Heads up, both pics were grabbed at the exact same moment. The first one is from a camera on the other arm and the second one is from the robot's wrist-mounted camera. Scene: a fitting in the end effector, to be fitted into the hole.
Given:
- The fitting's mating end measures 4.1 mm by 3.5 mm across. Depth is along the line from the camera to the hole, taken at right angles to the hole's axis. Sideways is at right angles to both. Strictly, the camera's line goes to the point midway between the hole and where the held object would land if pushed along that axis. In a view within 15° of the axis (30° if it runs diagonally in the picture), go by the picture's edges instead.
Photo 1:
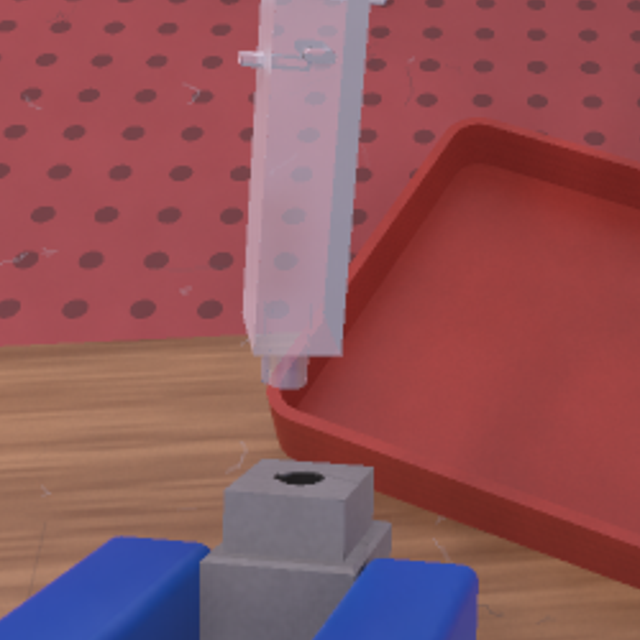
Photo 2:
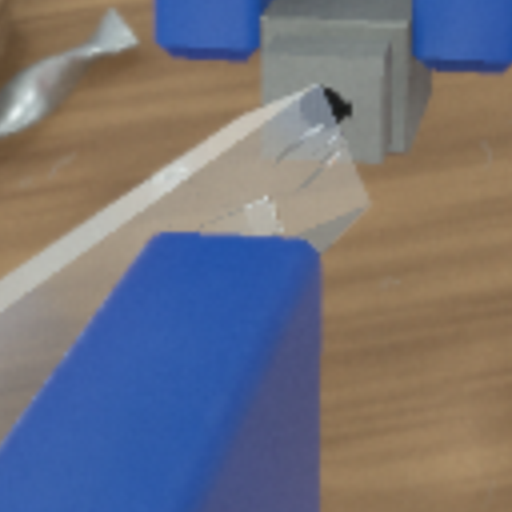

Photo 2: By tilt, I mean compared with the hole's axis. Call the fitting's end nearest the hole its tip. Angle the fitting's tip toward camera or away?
toward

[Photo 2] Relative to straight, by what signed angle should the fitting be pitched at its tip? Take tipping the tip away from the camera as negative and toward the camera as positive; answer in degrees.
+4°

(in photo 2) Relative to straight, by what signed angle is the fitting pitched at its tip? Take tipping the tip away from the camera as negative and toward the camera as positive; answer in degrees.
-4°

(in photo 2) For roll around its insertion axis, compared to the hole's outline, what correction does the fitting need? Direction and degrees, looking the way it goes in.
Clockwise 26°

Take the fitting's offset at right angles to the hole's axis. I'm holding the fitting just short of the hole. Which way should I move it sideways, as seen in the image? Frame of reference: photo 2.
Left.

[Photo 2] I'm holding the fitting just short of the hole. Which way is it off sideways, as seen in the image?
Right.

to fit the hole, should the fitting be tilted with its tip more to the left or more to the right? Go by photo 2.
left

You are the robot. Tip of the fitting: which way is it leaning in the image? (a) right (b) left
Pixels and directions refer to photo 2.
a

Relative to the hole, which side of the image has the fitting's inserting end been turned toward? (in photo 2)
Right
